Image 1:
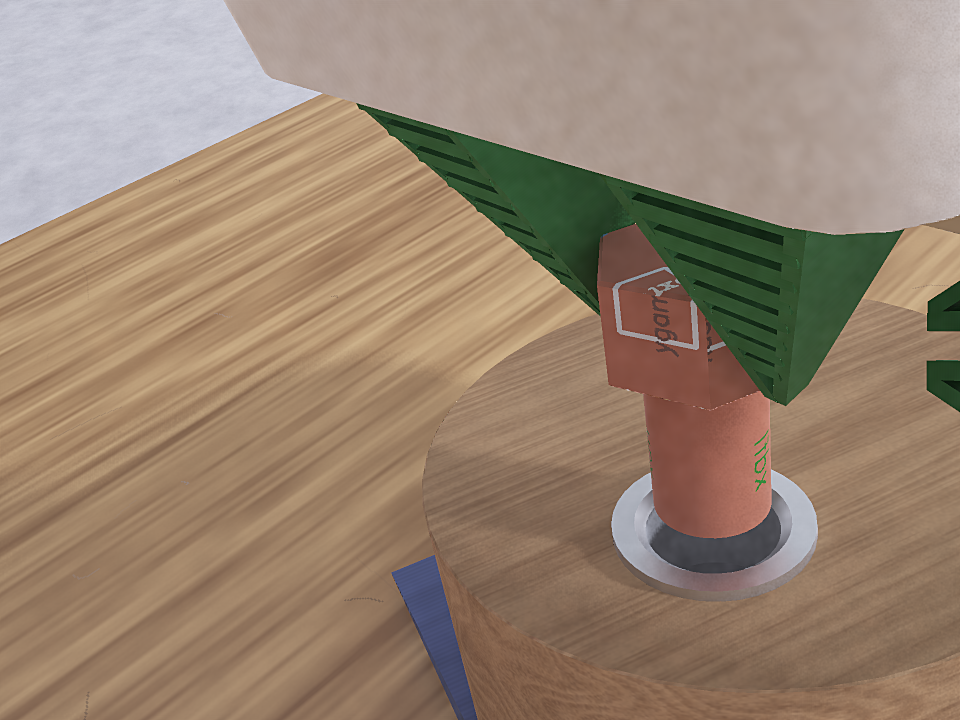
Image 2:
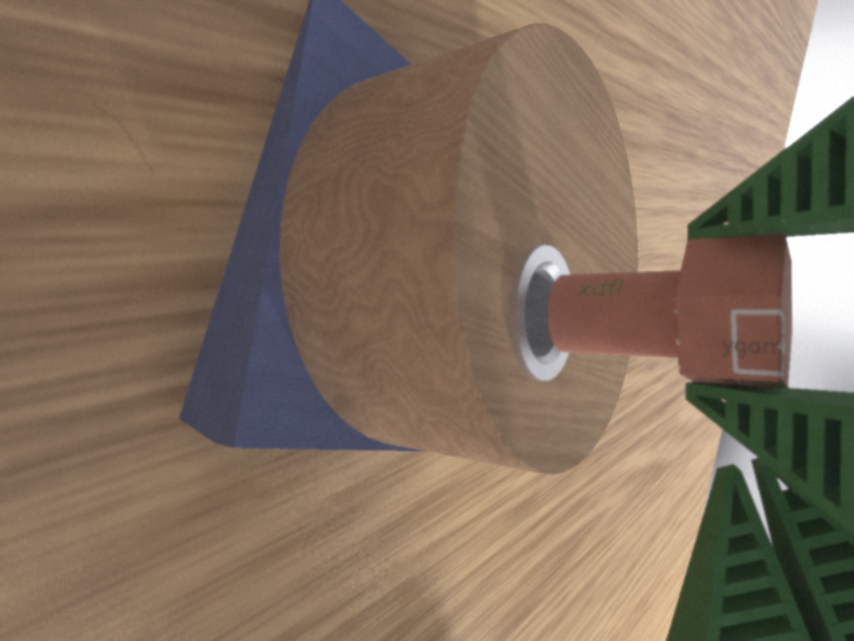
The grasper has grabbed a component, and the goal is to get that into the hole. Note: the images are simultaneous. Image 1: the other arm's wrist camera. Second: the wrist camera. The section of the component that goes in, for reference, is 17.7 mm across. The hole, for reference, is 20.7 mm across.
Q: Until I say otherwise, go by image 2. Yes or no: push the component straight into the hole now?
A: Yes. It's lined up and straight, so guide it straight in.
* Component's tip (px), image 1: (711, 499)
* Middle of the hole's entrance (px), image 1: (711, 519)
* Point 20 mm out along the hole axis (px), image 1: (704, 413)
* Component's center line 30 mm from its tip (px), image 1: (701, 330)
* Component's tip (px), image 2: (564, 313)
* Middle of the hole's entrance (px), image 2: (548, 313)
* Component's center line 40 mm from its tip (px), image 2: (770, 314)
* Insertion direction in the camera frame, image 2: [-0.80, -0.01, 0.60]
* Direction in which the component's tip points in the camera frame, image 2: [-0.80, -0.02, 0.60]
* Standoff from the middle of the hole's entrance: 3.8 mm
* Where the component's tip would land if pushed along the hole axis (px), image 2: (549, 313)
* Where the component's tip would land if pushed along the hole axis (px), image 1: (712, 518)
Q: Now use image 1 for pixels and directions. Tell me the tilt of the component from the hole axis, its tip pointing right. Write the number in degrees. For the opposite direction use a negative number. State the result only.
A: 0
